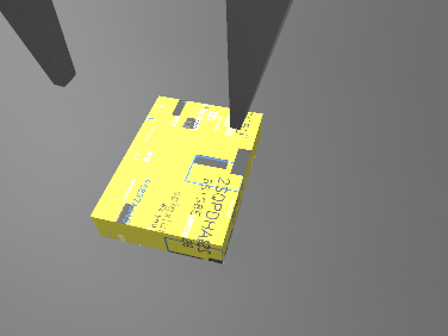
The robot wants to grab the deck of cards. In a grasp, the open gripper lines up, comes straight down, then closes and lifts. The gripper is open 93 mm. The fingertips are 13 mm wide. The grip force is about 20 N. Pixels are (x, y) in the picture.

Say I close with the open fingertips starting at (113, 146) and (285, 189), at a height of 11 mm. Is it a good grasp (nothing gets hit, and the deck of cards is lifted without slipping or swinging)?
Yes.
